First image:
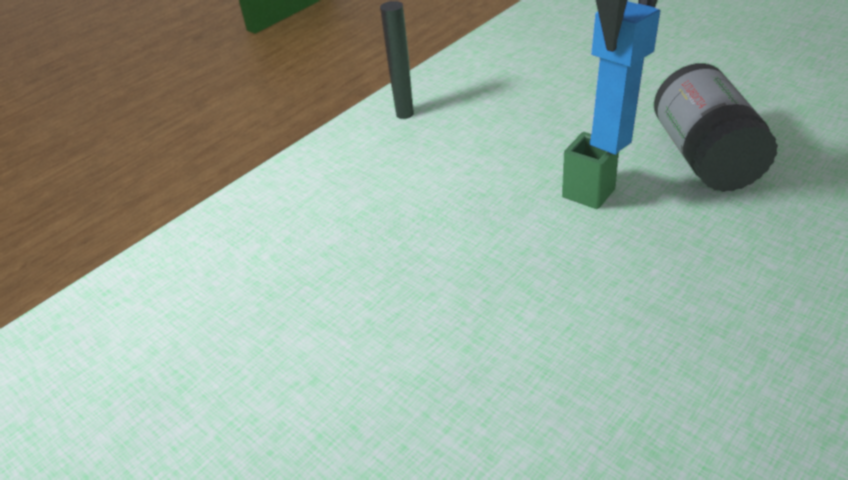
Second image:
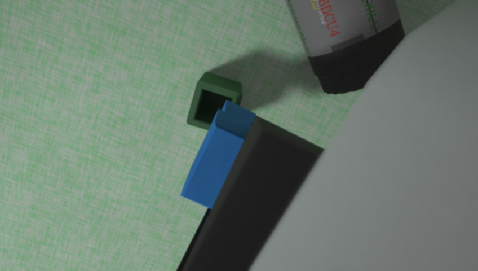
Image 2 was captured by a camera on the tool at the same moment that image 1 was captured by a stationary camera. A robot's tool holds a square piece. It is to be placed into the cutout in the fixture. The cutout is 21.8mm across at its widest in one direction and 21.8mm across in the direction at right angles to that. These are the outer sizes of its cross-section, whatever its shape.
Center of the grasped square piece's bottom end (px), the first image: [611, 143]
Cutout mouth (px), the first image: [592, 147]
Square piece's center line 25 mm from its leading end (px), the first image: [615, 112]
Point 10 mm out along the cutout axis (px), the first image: [592, 136]
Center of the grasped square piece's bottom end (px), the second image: [234, 121]
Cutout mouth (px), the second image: [214, 109]
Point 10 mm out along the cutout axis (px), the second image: [212, 113]
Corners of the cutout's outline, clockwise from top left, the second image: [202, 89], [234, 99], [224, 128], [194, 119]
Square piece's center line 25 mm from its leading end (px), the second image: [234, 129]
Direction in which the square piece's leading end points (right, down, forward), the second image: [-0.02, -0.25, 0.97]
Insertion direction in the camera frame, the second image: [0.00, -0.33, 0.94]
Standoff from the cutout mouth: 9.1 mm
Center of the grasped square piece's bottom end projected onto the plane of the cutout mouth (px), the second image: [234, 117]
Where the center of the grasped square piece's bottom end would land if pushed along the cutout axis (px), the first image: [610, 153]
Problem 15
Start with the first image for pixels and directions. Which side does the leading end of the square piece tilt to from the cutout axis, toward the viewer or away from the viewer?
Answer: Toward
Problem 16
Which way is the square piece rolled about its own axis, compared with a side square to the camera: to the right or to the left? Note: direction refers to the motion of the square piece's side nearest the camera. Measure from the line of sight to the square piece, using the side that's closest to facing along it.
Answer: Left
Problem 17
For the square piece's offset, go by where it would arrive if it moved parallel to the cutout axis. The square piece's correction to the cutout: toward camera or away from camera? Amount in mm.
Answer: Away from camera, 7.1 mm.
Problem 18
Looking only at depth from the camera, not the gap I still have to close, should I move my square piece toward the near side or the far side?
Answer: Toward the far side.
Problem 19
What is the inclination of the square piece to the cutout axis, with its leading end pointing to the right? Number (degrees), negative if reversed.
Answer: -2
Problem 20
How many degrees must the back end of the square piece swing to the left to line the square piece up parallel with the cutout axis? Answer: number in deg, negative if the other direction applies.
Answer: 2
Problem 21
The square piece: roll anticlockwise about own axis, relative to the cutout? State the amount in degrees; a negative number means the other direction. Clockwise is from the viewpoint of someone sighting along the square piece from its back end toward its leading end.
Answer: -8
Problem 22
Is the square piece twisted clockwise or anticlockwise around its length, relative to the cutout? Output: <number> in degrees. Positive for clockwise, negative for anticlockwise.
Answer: 8
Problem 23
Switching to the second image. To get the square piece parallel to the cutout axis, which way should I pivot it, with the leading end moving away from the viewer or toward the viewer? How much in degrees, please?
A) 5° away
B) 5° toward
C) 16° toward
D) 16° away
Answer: B
